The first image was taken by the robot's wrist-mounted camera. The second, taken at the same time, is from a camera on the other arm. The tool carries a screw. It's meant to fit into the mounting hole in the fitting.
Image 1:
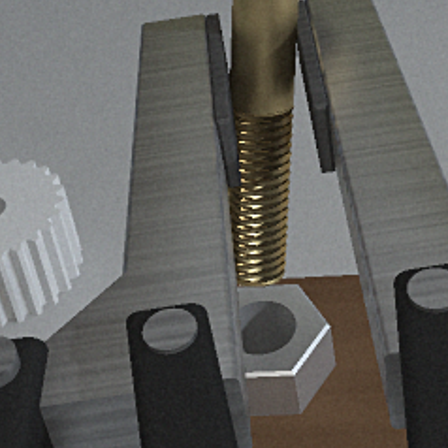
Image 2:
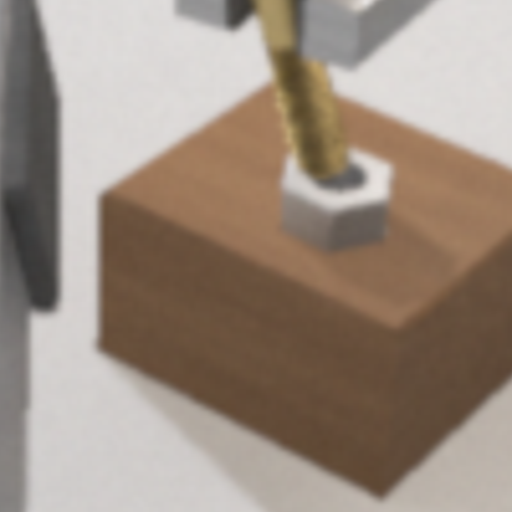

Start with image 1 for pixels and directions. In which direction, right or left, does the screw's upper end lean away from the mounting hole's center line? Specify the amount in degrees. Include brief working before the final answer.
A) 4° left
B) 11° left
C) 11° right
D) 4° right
Lower end at (254, 271)
30 mm back along its center line: (263, 51)
If it were straight, that would be at (219, 82)
The difference has a component of 49.5 px right
At about 8.64 px/mm, that's 49.5 / 8.64 = 5.7 mm
Its upper end leans asin(5.7 / 30) = 11° that way, so its lower end points left
Answer: C
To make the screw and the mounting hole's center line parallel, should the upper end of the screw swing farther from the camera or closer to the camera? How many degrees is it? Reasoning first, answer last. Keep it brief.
If it were straight, the screw would be seen about 46° from end-on
It's seen about 58° from end-on
Its upper end leans 58 - 46 = 12° farther from the camera, so its lower end points closer to the camera
Answer: 12° closer
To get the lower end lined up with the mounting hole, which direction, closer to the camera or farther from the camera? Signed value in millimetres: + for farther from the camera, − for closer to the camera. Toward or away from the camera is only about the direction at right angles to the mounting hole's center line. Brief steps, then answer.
Image 1: lower end at (254, 271), mounting hole at (261, 327)
Image 2: lower end at (324, 161), mounting hole at (338, 175)
Let g be the gap along the axis, d the offset away from image 1's camera, and s the offset to the right in image 1
s ≈ 0.4 mm
In image 1 it looks 6.9 mm out along the axis: 0.68 g + 0.73 d = 6.9
In image 2 it looks 1.8 mm out along the axis: 0.83 g - 0.51 d + 0.21 s = 1.8
Solving: g = 5.0 mm, d = 4.8 mm
Answer: -4.8
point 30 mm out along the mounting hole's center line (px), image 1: (226, 142)
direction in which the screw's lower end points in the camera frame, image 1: [-0.03, 0.94, 0.35]
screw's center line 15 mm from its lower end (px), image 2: (302, 79)
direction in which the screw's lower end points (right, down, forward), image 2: [0.21, 0.80, 0.57]
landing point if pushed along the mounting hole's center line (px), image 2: (321, 191)
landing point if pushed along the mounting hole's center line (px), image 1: (259, 299)
